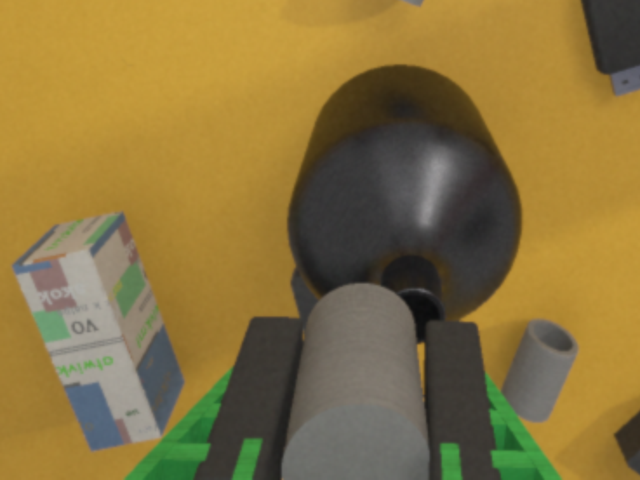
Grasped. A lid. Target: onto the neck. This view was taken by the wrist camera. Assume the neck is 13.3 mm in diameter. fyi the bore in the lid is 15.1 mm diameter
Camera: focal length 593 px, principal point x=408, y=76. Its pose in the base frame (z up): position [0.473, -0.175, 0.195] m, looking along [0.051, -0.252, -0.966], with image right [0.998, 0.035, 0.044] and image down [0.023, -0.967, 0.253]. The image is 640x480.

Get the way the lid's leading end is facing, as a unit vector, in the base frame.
[-0.02, -0.07, -1.00]
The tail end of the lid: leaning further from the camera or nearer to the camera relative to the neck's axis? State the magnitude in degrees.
Nearer, 4.0°
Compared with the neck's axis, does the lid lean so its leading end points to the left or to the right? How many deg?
Left, 1.1°
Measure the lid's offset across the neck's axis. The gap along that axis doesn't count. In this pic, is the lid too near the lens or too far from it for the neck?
Too near
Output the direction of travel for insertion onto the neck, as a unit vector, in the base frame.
[0.00, 0.00, -1.00]
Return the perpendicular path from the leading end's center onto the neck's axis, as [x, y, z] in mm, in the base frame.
[10.3, -5.5, 0.0]
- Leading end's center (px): x=360, y=332
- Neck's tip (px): x=413, y=318
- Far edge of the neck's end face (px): x=413, y=345
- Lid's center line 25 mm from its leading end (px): x=357, y=441
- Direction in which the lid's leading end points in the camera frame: [-0.06, -0.19, 0.98]
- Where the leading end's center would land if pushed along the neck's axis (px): x=362, y=294
